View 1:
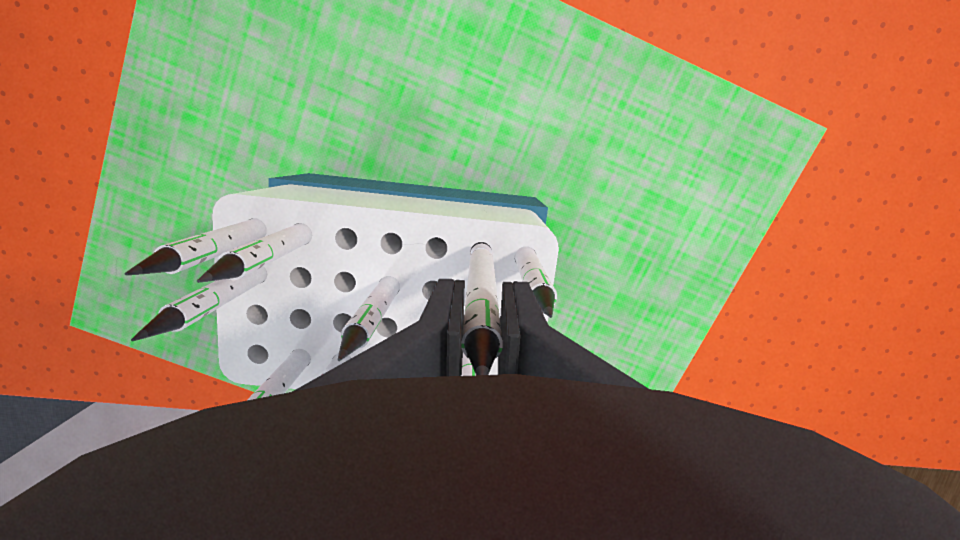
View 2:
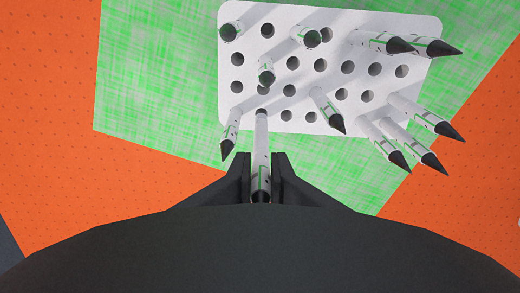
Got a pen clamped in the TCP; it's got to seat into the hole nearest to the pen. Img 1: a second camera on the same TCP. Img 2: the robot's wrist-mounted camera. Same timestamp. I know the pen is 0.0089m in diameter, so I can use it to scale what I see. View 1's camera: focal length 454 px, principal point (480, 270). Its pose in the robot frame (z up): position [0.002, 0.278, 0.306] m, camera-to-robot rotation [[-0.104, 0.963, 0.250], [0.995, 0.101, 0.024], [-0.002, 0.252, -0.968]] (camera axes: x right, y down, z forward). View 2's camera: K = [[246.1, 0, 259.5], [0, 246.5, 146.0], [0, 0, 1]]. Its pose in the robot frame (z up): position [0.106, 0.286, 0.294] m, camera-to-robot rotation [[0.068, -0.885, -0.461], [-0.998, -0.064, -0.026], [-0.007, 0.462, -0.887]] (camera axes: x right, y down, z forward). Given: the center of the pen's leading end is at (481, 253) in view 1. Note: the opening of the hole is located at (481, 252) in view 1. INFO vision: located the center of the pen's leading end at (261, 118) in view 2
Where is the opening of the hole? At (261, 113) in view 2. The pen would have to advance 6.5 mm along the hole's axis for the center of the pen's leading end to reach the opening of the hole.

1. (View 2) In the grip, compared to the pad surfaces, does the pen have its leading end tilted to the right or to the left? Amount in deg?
0 deg

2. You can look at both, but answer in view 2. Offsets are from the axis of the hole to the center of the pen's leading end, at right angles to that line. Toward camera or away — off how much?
0.9 mm away from the camera.

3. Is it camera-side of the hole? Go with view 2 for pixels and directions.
No.

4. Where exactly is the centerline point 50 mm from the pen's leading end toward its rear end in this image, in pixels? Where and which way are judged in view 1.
(481, 290)

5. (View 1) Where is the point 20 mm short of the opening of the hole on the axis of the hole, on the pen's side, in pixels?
(481, 264)

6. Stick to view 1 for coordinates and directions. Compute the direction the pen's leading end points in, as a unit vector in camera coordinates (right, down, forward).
[0.00, -0.25, 0.97]

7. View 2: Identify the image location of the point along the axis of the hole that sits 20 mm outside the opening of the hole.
(261, 124)

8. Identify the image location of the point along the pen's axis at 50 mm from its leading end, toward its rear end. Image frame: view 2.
(261, 151)

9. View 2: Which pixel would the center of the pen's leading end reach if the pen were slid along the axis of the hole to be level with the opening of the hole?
(261, 115)

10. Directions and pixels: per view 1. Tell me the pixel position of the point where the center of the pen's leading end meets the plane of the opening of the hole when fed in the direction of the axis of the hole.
(481, 250)
